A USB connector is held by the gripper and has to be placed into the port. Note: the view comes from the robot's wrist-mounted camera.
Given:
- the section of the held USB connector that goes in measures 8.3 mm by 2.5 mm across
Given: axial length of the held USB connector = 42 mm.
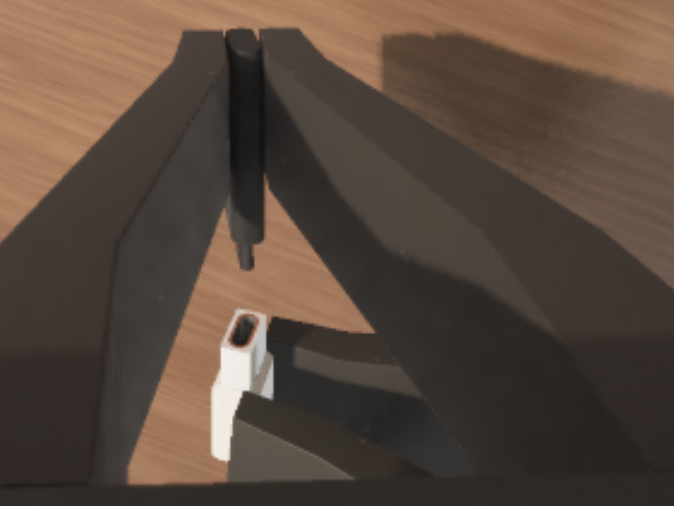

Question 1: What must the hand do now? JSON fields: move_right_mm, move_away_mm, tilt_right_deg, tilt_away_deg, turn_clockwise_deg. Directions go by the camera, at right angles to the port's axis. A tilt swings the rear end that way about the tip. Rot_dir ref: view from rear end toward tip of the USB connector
{"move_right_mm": 0.0, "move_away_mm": 0.0, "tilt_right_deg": 1, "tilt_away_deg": 0, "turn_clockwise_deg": 23}
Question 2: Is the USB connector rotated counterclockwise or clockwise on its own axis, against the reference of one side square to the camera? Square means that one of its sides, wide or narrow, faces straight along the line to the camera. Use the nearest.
counterclockwise
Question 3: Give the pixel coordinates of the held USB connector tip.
(244, 258)
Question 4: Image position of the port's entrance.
(243, 330)
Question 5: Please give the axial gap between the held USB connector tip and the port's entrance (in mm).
15
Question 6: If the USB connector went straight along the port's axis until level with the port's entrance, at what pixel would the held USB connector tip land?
(244, 330)
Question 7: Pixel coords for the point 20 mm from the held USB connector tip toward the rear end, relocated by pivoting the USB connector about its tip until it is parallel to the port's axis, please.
(245, 158)
